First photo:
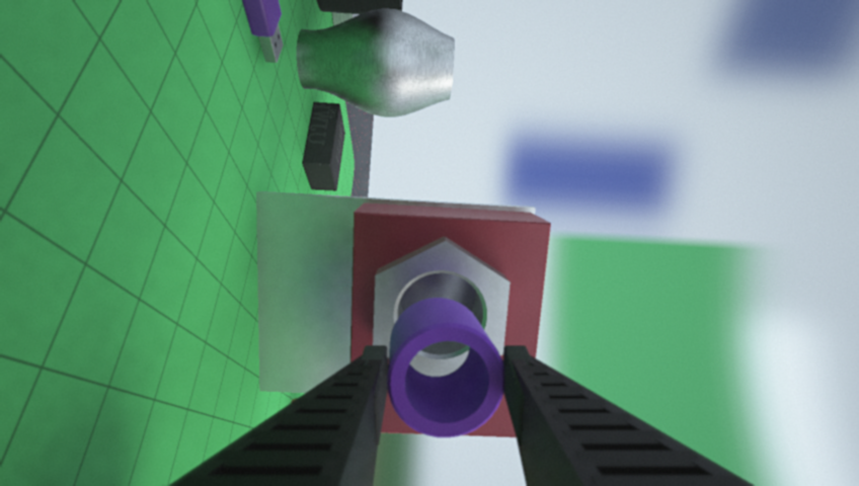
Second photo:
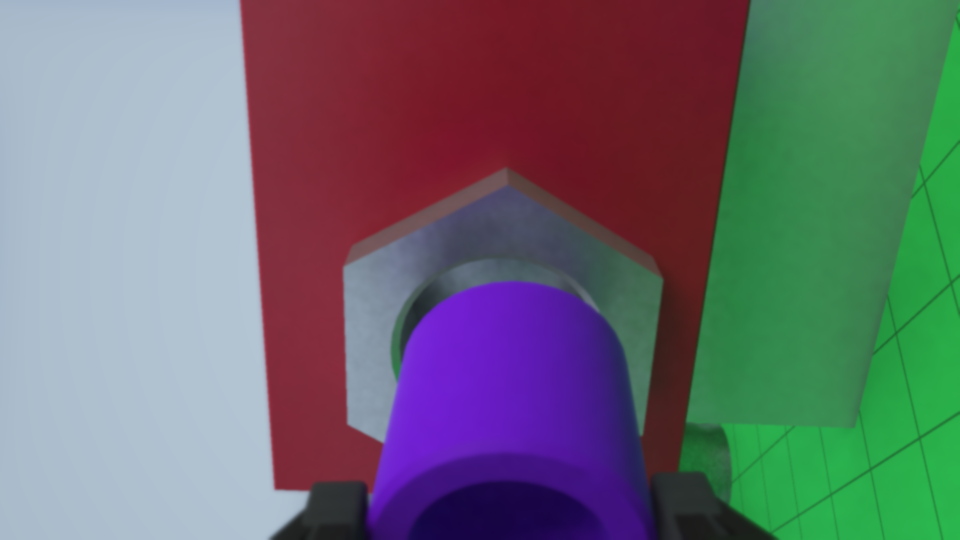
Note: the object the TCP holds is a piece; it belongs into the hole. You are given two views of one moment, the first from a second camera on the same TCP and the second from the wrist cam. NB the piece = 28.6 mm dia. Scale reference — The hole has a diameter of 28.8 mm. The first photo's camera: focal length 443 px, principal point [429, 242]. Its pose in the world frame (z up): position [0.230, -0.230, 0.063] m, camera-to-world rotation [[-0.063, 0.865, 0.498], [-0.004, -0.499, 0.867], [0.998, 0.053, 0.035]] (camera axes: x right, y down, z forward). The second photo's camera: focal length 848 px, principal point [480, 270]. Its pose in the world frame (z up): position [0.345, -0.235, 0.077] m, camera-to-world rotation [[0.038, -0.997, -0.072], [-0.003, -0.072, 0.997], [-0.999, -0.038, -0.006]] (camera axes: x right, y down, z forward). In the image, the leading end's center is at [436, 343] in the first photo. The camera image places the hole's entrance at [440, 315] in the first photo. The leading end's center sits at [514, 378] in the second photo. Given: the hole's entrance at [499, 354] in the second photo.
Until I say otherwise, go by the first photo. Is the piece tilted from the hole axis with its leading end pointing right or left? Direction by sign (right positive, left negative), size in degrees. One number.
-3.3
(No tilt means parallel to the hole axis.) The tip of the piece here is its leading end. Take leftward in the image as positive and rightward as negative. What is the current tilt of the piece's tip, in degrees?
3.3°
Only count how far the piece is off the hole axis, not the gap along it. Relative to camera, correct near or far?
Near
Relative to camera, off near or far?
Far
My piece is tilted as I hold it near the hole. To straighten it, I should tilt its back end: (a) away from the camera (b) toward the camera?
a
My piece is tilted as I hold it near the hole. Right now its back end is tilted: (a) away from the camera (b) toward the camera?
b
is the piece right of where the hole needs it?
no
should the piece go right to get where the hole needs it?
yes
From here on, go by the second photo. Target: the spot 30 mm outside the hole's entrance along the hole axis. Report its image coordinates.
[502, 484]
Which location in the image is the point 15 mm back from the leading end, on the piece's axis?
[512, 459]
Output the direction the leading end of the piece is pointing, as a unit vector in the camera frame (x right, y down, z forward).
[0.05, -0.49, 0.87]
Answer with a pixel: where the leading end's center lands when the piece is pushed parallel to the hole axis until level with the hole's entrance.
[511, 330]
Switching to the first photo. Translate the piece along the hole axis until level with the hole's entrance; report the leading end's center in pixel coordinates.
[435, 327]
